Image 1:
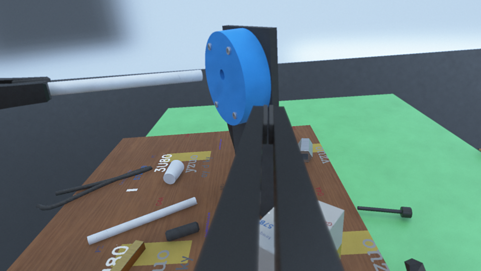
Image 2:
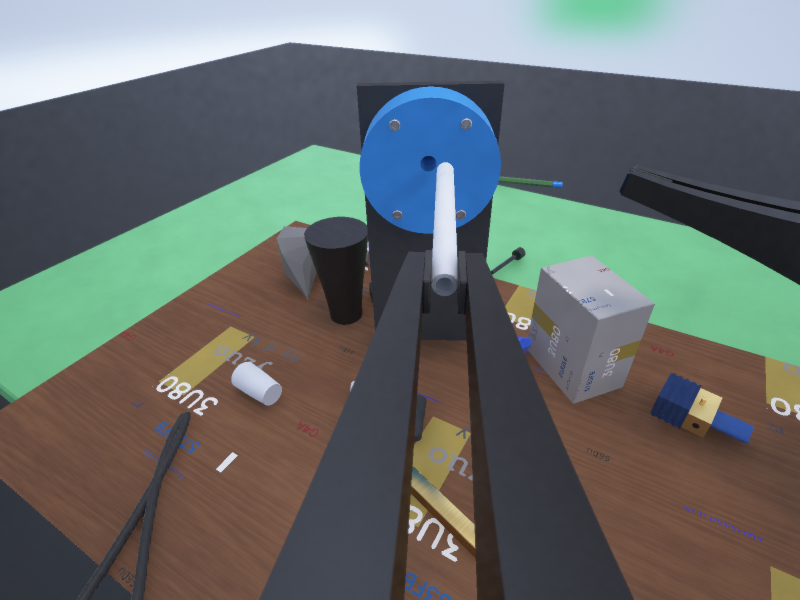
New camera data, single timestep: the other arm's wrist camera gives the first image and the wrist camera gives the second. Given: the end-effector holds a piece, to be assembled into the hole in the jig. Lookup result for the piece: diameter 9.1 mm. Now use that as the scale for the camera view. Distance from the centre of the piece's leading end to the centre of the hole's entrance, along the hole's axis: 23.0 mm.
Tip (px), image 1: [200, 75]
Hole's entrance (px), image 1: [222, 74]
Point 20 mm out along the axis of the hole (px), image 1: [201, 78]
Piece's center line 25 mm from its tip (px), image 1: [170, 78]
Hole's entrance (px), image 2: [428, 163]
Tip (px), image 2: [445, 170]
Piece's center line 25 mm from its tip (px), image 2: [445, 186]
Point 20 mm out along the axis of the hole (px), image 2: [428, 177]
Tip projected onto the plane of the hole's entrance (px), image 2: [443, 155]
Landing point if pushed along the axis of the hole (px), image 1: [225, 70]
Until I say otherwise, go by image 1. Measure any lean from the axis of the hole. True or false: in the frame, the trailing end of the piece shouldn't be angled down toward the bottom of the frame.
False
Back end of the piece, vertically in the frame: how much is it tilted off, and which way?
5°, up
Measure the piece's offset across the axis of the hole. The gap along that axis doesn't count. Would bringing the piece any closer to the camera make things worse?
Yes
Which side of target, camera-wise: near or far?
Near.
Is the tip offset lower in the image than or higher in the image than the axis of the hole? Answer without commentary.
Higher
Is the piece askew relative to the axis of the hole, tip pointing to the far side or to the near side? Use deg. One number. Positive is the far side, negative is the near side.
-1
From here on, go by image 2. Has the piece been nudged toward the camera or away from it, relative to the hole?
Toward it
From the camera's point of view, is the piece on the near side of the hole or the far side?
The near side.
